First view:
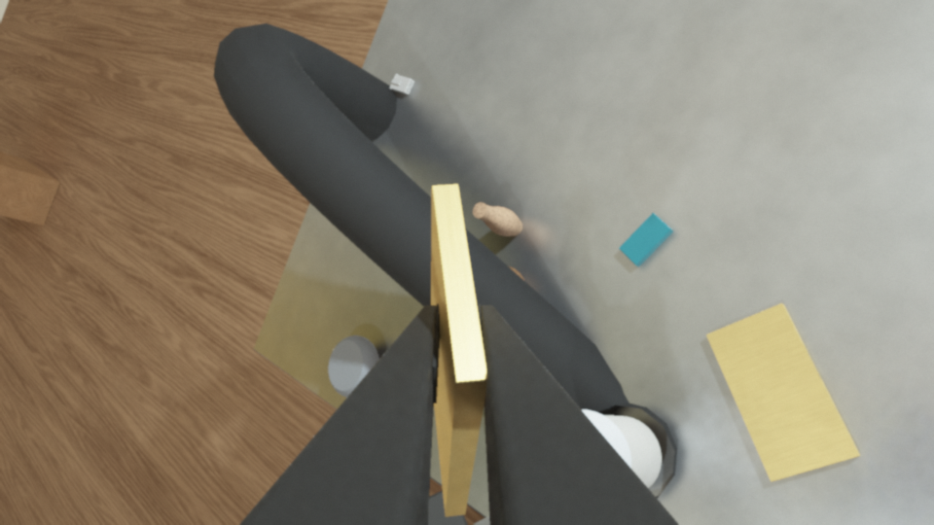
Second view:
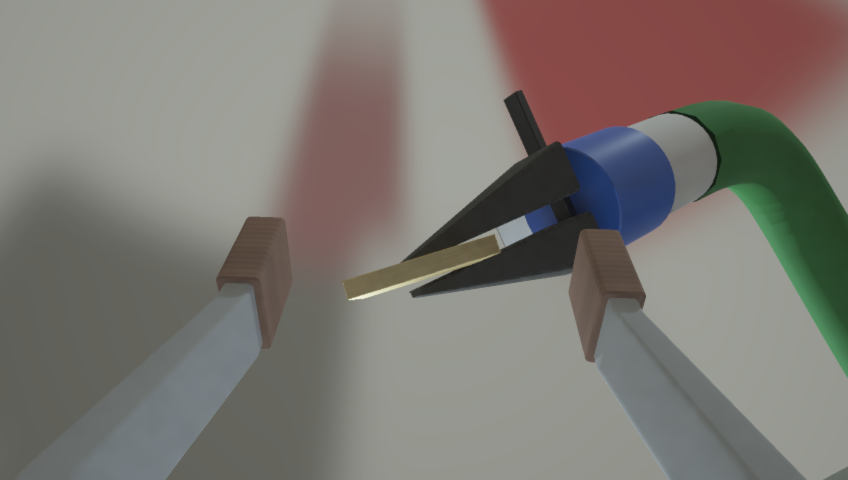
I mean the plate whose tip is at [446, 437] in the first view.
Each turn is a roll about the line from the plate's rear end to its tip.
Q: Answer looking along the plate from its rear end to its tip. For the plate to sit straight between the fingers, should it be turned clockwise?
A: Yes
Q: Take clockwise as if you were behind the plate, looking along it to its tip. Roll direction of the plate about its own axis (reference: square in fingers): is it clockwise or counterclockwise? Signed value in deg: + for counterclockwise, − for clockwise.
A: 7
